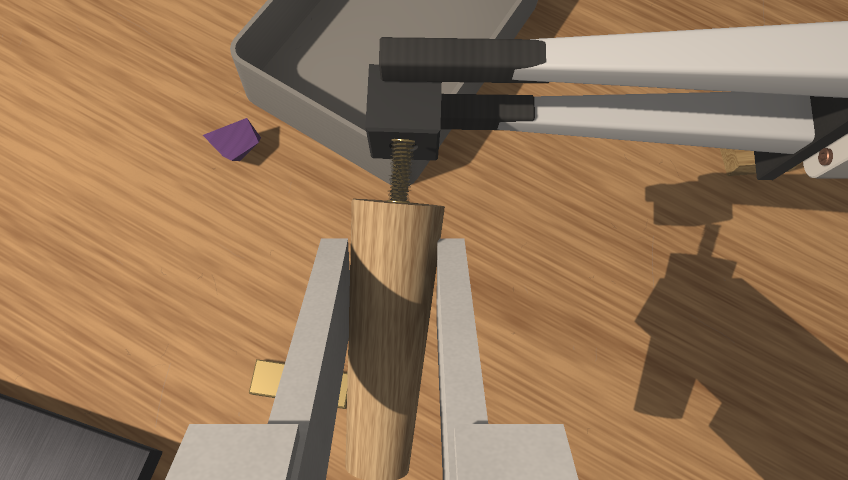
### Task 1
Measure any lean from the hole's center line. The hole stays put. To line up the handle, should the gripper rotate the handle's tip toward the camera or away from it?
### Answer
Rotate the tip 18° away from the camera.
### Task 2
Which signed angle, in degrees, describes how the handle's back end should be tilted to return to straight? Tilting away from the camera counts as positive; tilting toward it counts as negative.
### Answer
-18°
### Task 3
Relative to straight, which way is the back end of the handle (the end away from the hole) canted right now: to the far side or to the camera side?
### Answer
Far side
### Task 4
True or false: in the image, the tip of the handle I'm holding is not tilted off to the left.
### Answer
True
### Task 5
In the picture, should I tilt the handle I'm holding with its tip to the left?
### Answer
Yes
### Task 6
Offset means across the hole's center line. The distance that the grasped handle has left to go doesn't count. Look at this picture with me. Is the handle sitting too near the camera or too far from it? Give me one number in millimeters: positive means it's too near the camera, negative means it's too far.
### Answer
+10.4 mm
